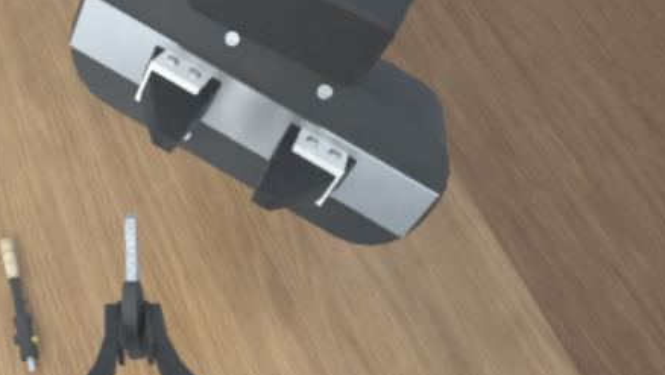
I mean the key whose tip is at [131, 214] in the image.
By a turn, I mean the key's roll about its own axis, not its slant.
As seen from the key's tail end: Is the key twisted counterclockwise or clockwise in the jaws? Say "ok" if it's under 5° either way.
counterclockwise
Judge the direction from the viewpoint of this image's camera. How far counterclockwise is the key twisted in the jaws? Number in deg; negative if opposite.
10.8
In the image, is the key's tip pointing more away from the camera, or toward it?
away
